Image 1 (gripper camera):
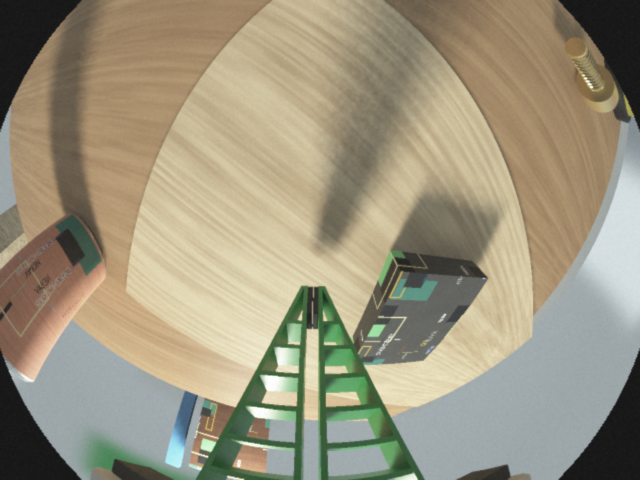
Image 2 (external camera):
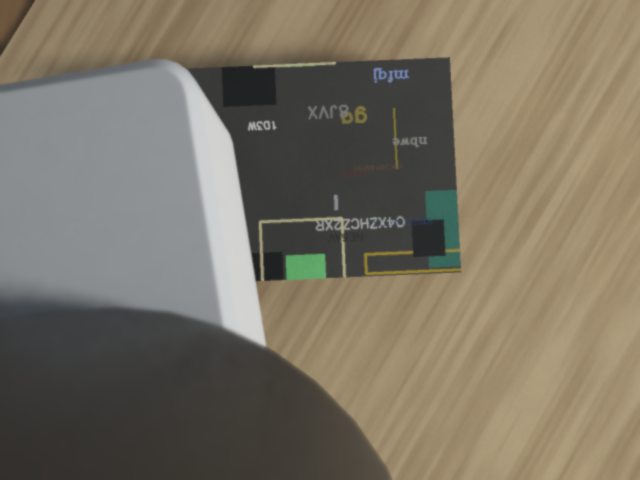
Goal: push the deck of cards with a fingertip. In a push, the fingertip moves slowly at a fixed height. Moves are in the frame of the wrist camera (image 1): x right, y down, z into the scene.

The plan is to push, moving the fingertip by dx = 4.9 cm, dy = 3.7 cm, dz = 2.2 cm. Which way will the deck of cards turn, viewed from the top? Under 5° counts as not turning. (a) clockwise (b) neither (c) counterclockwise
c

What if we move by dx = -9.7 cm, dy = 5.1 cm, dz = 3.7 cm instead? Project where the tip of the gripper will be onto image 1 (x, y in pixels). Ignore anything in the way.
[194, 336]

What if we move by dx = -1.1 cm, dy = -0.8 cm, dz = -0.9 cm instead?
[286, 282]

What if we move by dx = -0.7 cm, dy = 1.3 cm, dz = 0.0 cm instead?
[298, 319]
